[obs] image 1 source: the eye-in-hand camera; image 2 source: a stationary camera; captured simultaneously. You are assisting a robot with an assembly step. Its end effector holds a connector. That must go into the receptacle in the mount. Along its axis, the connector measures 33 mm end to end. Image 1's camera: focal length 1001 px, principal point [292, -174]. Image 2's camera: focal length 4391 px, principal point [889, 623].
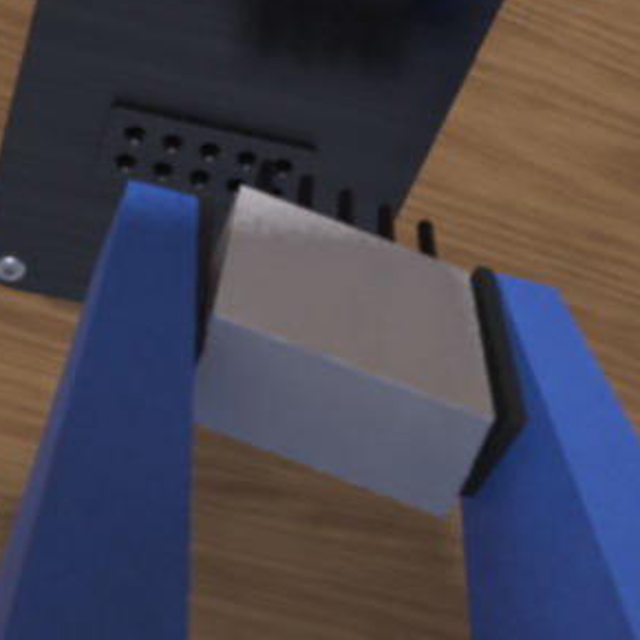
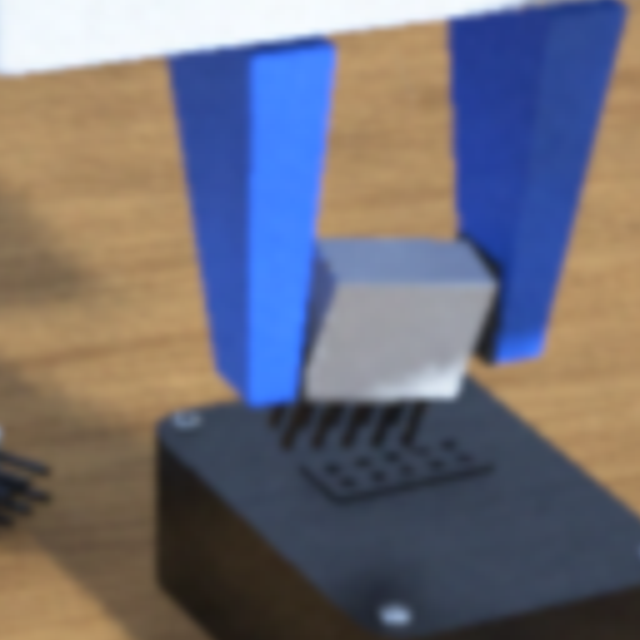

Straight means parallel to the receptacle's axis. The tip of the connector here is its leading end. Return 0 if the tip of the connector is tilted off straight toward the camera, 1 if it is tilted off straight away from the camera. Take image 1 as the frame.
1
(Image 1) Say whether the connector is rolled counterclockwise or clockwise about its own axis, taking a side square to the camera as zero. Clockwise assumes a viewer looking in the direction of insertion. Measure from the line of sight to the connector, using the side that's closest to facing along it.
clockwise
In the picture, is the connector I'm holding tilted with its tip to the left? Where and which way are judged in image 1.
No
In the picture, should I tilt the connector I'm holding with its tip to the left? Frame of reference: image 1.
Yes
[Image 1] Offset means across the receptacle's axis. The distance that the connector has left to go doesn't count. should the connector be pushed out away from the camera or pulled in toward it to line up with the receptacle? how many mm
pushed out away from the camera, 4.1 mm
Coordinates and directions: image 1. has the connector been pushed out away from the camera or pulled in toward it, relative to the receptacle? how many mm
pulled in toward the camera, 4.1 mm
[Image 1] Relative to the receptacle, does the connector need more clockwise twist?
No.
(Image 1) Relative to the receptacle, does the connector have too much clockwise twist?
Yes.
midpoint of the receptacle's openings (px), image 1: [204, 165]
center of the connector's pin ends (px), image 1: [338, 214]
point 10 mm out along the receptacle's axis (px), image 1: [199, 225]
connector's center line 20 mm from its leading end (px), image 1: [334, 321]
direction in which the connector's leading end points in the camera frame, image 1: [0.06, -0.16, 0.98]
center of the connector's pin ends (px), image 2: [339, 434]
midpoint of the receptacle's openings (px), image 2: [399, 462]
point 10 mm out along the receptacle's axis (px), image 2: [401, 405]
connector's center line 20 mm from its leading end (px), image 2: [378, 330]
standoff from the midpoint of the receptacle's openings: 12.1 mm
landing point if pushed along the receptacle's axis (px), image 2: [337, 505]
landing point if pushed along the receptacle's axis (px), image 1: [333, 142]
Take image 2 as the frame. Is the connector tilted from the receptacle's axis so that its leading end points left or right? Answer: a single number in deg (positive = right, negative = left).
-15.2
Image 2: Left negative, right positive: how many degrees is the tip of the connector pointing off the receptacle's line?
-15.2°
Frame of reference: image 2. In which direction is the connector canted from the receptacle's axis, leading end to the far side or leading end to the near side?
far side
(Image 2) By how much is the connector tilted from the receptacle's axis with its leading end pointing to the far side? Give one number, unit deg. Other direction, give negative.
8.5
